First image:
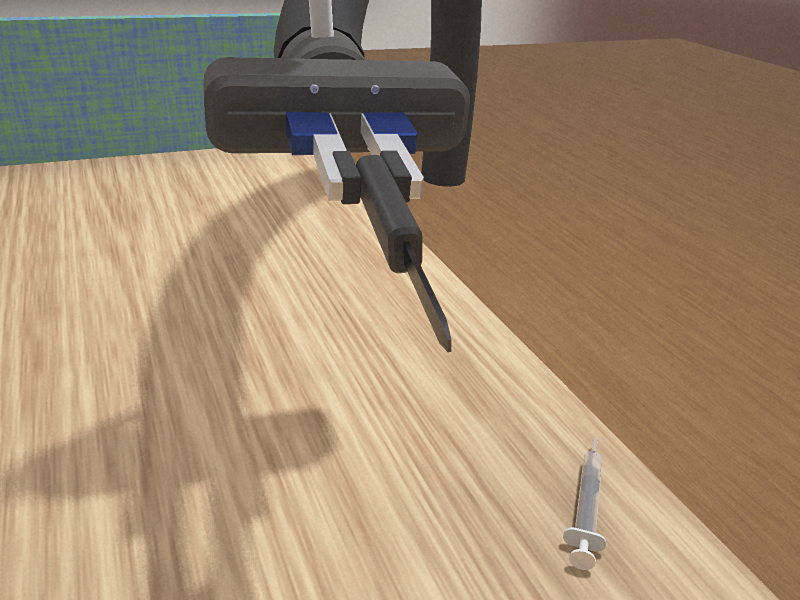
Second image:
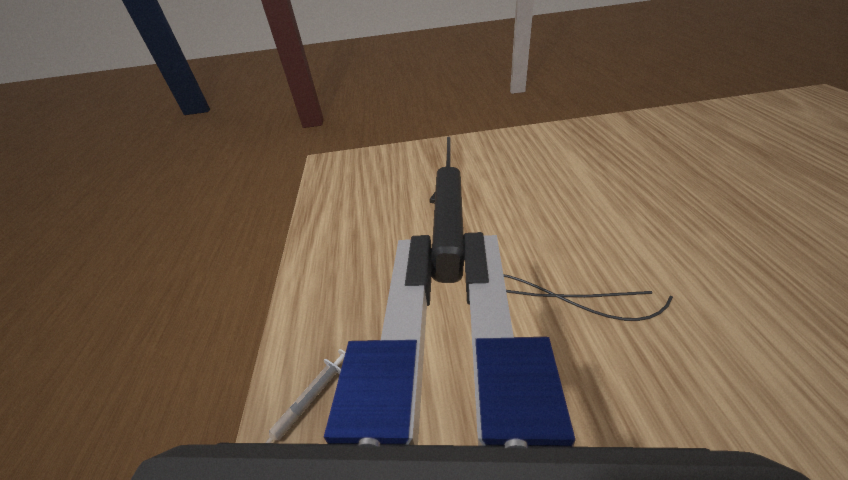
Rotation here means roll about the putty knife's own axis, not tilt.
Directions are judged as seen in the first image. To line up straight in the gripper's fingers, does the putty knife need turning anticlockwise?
no
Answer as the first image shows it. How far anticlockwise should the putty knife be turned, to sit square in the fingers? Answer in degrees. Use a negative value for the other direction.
-6
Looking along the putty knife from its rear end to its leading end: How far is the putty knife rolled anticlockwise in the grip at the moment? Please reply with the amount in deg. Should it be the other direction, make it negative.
-6
